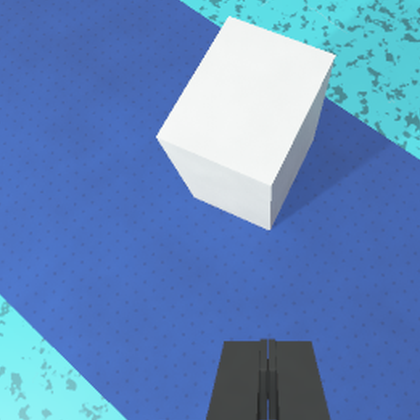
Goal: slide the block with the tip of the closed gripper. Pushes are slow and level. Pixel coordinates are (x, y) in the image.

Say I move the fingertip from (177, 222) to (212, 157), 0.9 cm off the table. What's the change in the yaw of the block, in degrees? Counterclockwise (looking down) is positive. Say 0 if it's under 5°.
-28
